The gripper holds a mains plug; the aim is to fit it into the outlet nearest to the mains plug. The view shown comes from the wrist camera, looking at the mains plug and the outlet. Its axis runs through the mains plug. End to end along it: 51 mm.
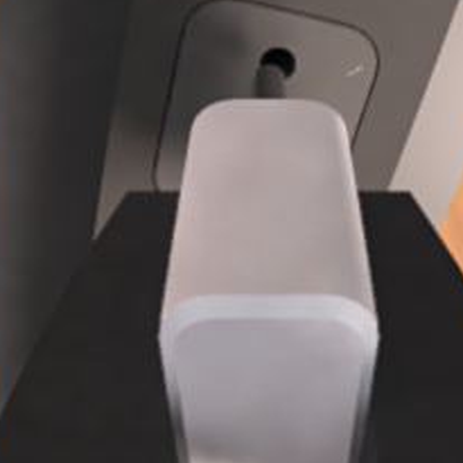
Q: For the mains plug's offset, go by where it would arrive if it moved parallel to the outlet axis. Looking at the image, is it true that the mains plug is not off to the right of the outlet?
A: No
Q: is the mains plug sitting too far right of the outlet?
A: yes
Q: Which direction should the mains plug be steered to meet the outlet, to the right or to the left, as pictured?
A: It should be steered to the left.
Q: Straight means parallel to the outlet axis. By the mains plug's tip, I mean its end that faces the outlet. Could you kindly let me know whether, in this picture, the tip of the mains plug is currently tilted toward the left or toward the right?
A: The tip is tilted toward the right.
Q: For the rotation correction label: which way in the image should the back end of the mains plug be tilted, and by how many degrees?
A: Right, 2°
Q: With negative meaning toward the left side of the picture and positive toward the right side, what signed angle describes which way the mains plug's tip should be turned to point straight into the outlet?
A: -2°
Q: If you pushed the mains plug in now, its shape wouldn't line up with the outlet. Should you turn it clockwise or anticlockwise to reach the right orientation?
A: Turn it clockwise.
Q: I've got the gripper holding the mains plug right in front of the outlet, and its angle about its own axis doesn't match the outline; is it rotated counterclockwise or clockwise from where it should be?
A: It's rotated 14° counterclockwise from where it should be.
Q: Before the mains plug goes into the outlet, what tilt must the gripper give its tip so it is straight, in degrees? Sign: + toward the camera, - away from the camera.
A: -5°
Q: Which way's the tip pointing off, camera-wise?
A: Toward the camera.
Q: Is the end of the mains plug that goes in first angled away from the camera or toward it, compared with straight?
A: toward
